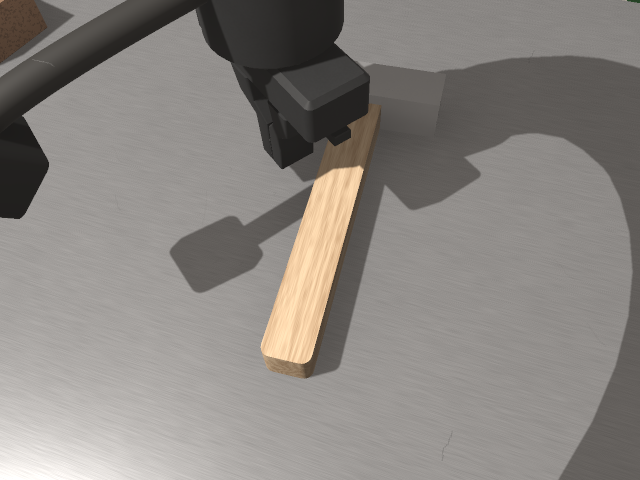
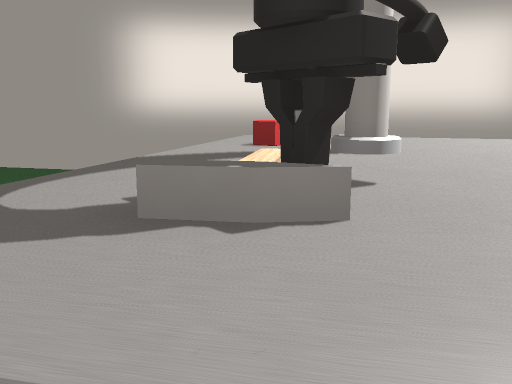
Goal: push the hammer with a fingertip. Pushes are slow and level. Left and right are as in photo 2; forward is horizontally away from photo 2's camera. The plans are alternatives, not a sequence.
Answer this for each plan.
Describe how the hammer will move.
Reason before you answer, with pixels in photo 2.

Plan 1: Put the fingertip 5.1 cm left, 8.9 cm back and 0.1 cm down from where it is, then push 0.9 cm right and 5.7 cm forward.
Center of mass: (230, 187)
Path: (208, 196) to (234, 178)
The line of the push goes through the center of mass.
That leaves almost no lever to turn it.
Answer: It slides along with almost no turn.

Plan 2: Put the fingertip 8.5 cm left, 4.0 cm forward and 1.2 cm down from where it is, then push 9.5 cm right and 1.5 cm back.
Center of mass: (230, 187)
Path: (178, 178) to (315, 182)
Looking along the push, its line passes 7.5 cm left of the center of mass.
Pushing on the left turns it clockwise.
Answer: It slides, and turns clockwise by about 40° (seen from above).

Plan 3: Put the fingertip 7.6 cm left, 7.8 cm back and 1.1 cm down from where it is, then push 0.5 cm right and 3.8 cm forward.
Center of mass: (230, 187)
Path: (157, 213) to (181, 198)
Looking along the push, its line passes 2.6 cm left of the center of mass.
Pushing on the left turns it clockwise.
Answer: It slides, and turns clockwise by about 35° (seen from above).

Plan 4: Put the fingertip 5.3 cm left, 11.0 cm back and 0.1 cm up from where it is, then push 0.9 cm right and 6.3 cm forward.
Center of mass: (230, 187)
Path: (197, 200) to (228, 178)
The line of the push goes through the center of mass.
That leaves almost no lever to turn it.
Answer: It slides along with almost no turn.

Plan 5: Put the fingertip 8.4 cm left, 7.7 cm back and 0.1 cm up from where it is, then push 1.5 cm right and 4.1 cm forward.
Center of mass: (230, 187)
Path: (139, 186) to (184, 174)
Looking along the push, its line passes 2.6 cm left of the center of mass.
Pushing on the left turns it clockwise.
Answer: It slides, and turns clockwise by about 35° (seen from above).

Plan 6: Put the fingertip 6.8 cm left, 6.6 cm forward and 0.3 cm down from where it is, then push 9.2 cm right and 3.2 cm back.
Center of mass: (230, 187)
Path: (205, 162) to (334, 168)
Looking along the push, its line passes 9.4 cm left of the center of mass.
Pushing on the left turns it clockwise.
Answer: It slides, and turns clockwise by about 40° (seen from above).
